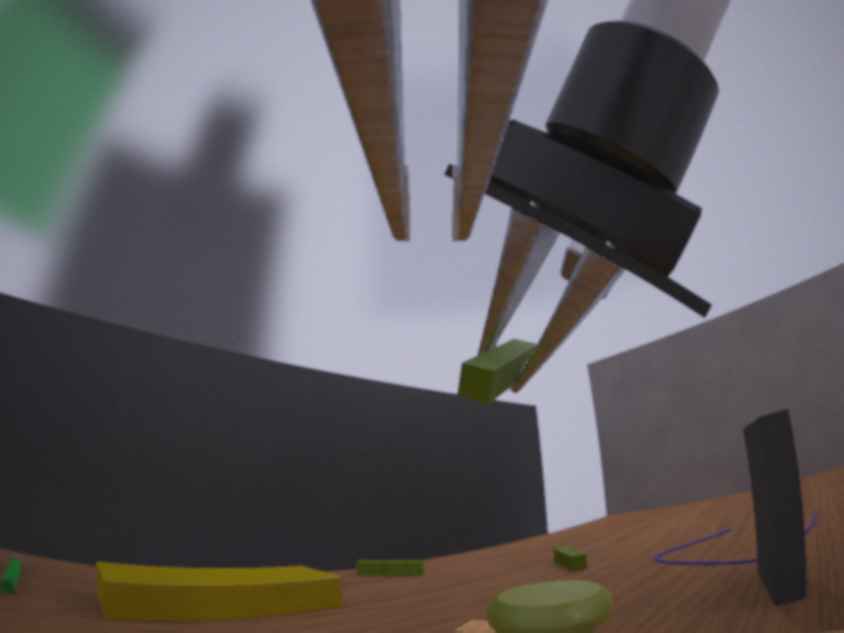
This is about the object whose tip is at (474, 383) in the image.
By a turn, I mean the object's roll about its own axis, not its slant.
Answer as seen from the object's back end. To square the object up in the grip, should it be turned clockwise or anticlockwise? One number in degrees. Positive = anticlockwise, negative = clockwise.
20.0
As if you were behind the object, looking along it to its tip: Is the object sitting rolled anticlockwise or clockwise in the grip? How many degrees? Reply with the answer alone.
20.0° clockwise
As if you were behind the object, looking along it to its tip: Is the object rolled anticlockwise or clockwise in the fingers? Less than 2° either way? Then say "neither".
Clockwise
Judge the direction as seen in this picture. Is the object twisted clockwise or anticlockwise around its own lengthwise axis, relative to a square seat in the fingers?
Anticlockwise
